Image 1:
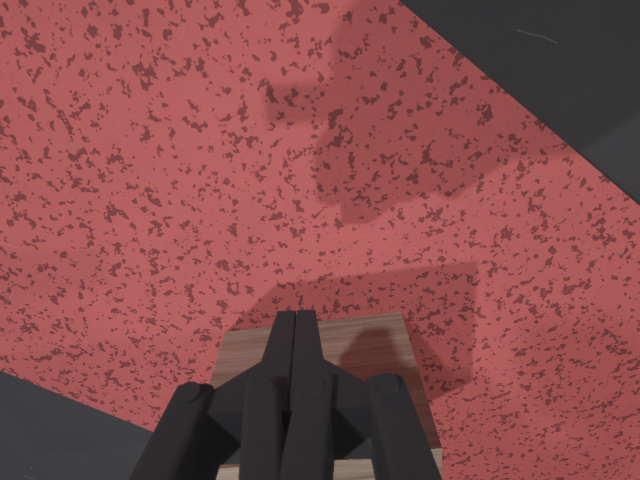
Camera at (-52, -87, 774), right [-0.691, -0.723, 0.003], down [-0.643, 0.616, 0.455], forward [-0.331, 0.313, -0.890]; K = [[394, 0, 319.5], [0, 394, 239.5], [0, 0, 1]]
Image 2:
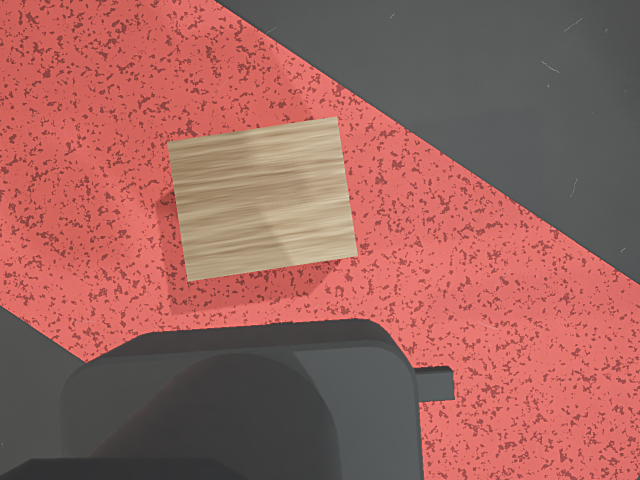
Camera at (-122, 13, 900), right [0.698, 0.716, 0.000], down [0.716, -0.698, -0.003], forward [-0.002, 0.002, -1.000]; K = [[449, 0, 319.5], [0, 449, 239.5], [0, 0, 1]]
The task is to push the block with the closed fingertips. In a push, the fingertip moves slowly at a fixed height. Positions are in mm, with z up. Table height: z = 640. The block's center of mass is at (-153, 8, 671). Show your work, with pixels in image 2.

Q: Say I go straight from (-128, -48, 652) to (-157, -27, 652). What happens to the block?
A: Center of mass: (270, 204)
Path: (233, 310) to (223, 246)
Looking along the push, its line passes 31 mm left of the center of mass.
Pushing on the left turns it clockwise.
Answer: It slides, and turns clockwise by about 15° (seen from above).
